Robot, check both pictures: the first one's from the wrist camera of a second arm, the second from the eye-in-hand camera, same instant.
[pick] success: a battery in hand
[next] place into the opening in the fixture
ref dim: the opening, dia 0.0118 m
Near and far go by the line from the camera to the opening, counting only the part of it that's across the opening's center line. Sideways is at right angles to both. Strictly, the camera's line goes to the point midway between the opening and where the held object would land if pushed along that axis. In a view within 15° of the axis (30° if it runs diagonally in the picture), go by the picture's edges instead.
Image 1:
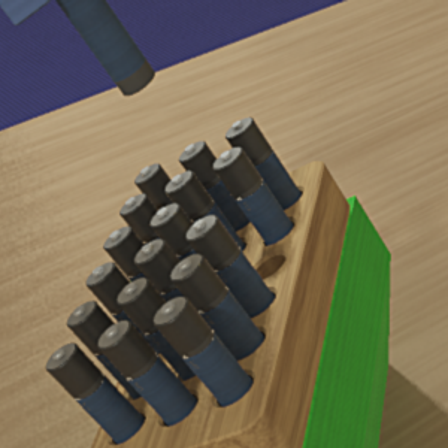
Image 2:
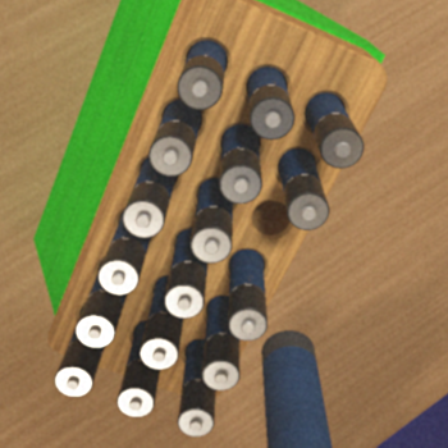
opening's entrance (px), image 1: (267, 265)
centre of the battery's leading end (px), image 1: (140, 84)
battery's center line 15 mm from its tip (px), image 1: (105, 35)
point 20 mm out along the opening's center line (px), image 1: (230, 213)
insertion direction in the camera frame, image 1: [0.49, 0.64, 0.59]
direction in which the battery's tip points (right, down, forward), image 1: [0.48, 0.62, 0.62]
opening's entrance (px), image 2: (271, 219)
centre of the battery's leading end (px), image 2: (287, 350)
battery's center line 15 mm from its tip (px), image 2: (295, 411)
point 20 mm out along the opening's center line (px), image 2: (275, 254)
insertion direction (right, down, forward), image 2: [-0.01, -0.34, 0.94]
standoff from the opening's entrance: 62.3 mm
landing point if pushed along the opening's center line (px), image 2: (271, 208)
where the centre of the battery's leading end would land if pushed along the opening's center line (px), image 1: (265, 261)

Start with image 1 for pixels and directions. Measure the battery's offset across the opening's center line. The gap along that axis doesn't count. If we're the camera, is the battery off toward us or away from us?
away from us

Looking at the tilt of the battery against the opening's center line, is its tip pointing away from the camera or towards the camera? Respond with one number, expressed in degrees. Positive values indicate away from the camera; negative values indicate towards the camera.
3

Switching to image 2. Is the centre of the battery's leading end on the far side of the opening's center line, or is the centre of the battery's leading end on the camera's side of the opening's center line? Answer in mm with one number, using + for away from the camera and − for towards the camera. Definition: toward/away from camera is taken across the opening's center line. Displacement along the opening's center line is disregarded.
-3.5

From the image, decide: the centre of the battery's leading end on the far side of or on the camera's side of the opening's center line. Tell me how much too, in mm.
3.5 mm to the camera's side
